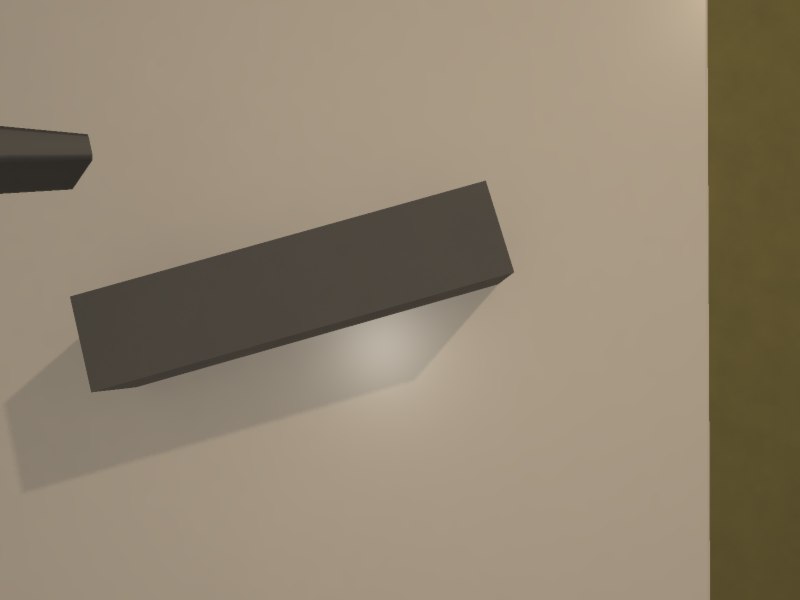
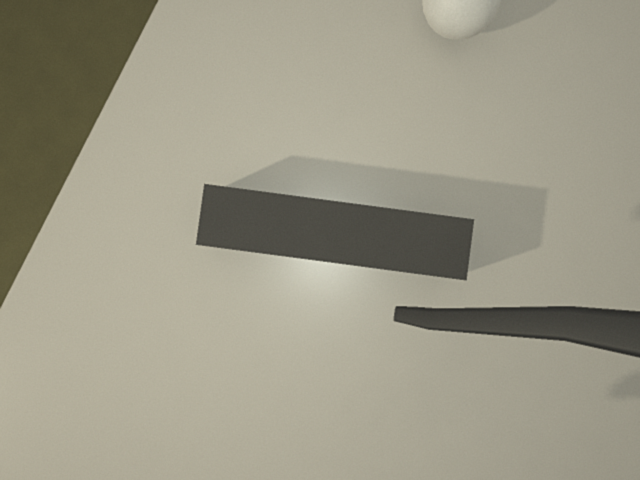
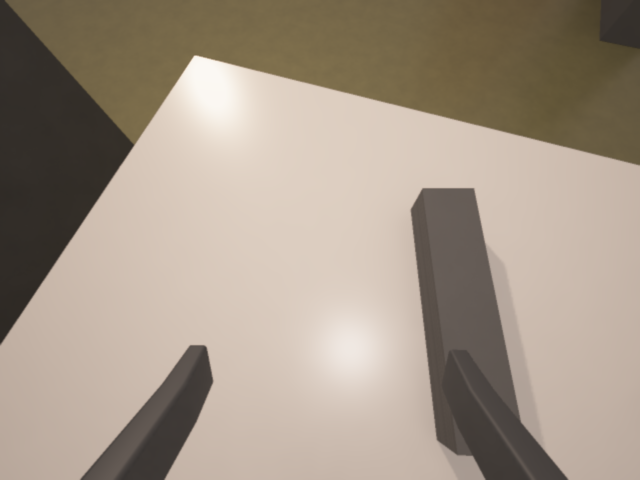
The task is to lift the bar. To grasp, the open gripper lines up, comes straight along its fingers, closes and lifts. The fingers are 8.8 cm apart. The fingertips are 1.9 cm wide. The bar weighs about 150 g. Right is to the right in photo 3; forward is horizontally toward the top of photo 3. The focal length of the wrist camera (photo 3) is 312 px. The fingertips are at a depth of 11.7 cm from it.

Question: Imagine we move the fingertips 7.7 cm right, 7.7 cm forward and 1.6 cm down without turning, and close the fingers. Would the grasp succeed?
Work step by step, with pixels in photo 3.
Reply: Open fingertips: [391, 202] and [567, 203]
Their height above the table: 7.1 cm
Way in: clear.
Between the pads: nothing. They close 4.7 cm to the side of it.
Answer: No
